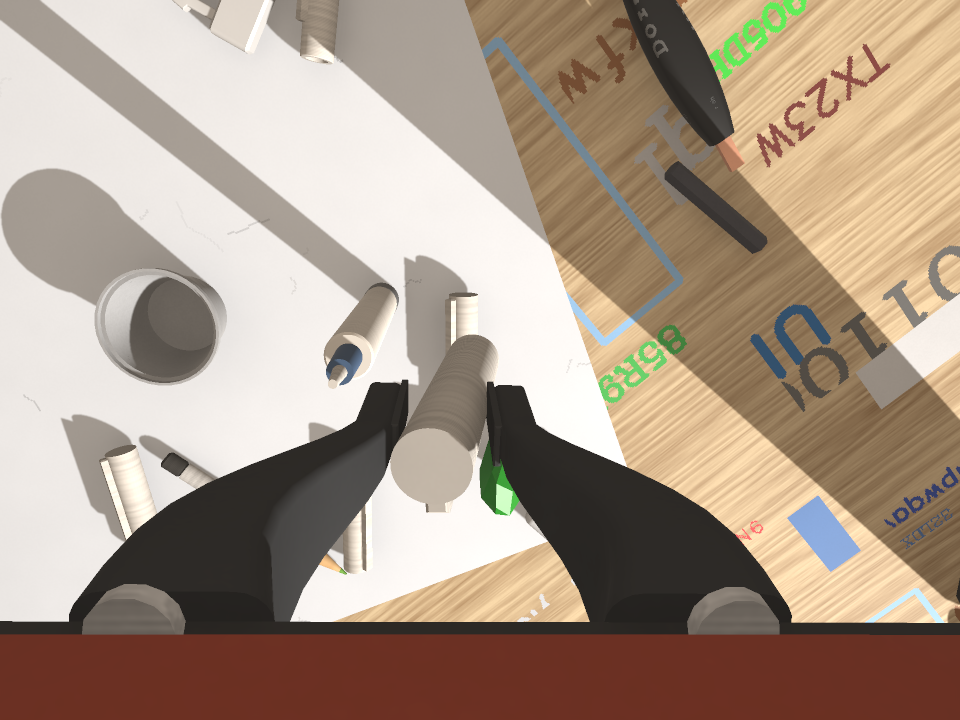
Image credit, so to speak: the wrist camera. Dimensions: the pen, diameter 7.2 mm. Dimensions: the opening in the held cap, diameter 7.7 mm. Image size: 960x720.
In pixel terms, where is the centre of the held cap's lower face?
(473, 359)
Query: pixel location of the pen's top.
(332, 384)
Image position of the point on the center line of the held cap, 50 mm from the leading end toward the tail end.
(434, 459)
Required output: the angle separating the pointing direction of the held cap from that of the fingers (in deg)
8°
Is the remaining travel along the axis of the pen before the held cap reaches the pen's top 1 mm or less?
yes
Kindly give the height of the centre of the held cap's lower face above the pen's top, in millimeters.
0.9 mm
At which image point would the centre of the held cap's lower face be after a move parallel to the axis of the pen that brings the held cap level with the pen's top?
(473, 358)
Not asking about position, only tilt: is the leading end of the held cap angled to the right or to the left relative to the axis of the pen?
right
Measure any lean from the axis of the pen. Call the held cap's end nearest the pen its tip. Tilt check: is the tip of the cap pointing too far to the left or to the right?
right
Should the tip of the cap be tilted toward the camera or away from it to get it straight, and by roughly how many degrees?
Away from the camera, 3°
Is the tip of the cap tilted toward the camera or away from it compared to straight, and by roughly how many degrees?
Toward the camera, 3°
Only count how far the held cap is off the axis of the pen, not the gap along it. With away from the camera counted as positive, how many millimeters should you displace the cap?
13.1 mm
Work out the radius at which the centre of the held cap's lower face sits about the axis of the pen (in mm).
31.6 mm
